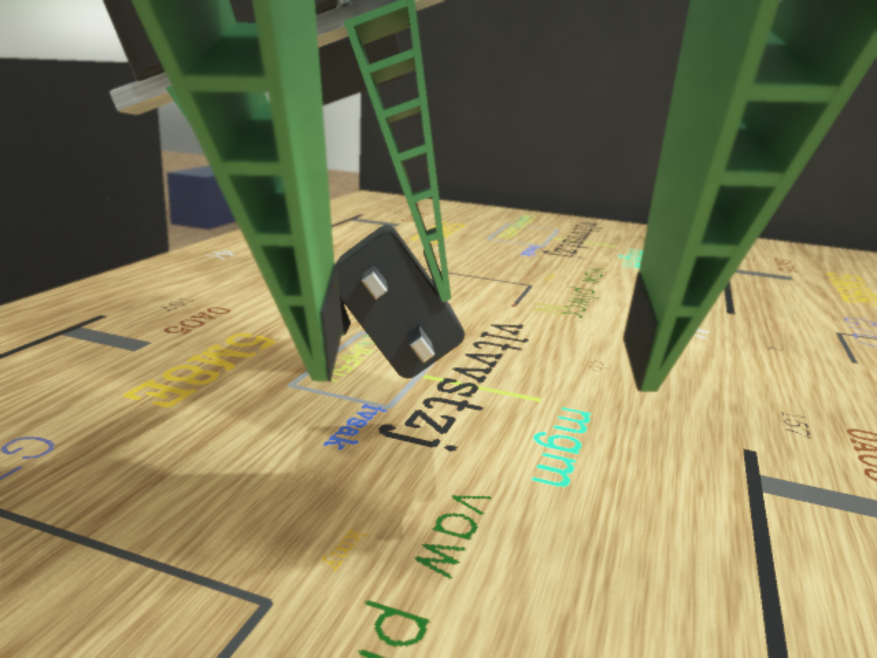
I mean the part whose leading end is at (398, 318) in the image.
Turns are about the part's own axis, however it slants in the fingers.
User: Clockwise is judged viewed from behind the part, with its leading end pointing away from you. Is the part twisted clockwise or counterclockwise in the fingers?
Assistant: clockwise
